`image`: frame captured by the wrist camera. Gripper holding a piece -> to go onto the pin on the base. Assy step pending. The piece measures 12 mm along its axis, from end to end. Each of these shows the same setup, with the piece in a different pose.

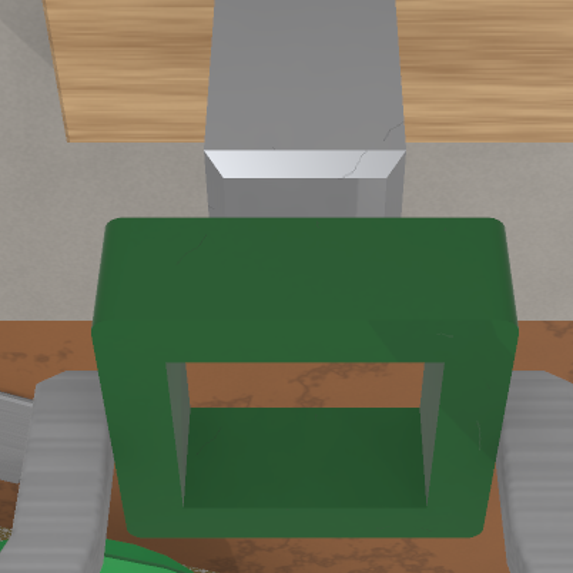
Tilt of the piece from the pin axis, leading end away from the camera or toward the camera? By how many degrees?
0°
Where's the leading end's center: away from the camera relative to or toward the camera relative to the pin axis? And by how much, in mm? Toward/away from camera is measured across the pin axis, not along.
0 mm
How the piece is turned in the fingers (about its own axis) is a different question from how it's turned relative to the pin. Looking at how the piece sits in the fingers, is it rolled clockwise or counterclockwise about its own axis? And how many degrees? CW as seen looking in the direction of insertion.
0°
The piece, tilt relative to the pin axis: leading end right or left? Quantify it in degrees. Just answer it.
0°
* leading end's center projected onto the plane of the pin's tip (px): (305, 232)

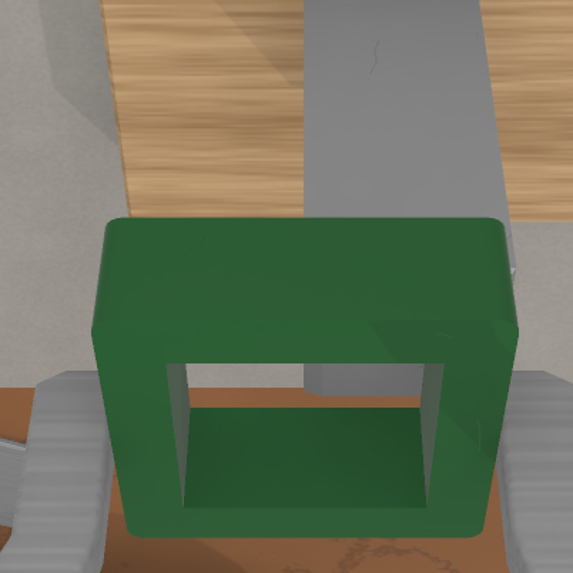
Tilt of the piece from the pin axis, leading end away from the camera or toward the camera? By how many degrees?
0°
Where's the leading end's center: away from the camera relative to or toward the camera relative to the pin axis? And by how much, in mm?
3 mm toward
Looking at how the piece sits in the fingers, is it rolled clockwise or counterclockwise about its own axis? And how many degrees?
0°
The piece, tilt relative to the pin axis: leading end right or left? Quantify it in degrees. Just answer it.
0°
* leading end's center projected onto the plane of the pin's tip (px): (305, 330)

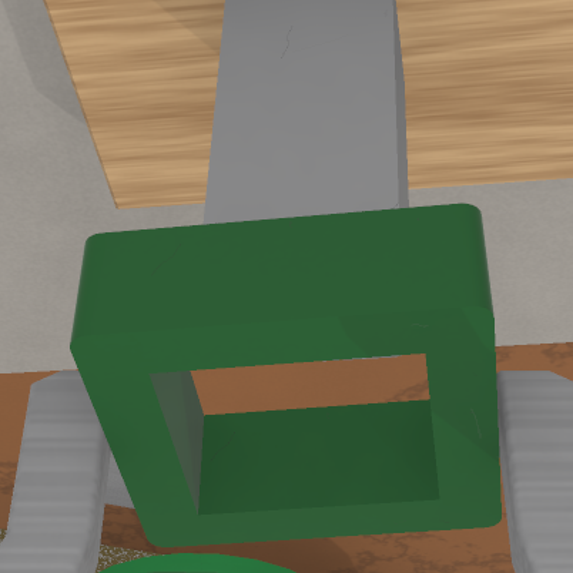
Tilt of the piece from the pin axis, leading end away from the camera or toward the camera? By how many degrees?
1° away
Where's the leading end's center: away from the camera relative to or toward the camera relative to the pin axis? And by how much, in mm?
8 mm toward
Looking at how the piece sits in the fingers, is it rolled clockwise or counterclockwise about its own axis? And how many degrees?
7° counterclockwise
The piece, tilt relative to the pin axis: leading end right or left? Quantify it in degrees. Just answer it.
1° left
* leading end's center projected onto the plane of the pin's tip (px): (305, 272)

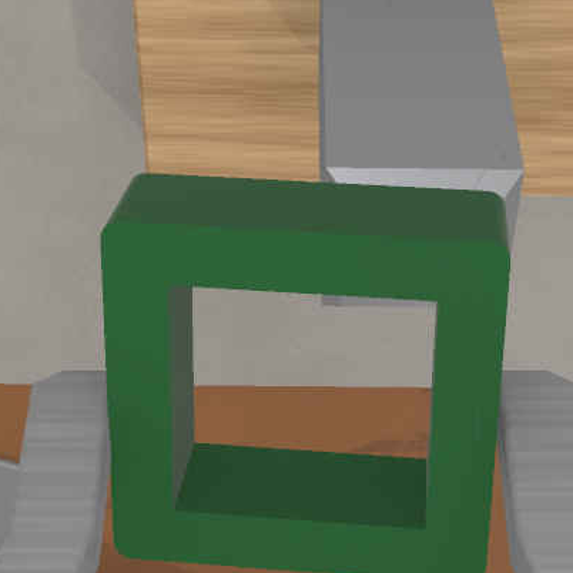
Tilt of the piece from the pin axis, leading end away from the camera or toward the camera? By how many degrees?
19° away
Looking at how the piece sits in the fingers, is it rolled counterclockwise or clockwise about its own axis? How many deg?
1° clockwise
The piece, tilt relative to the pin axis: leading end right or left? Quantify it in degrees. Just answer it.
5° right
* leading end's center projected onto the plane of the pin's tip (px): (311, 254)
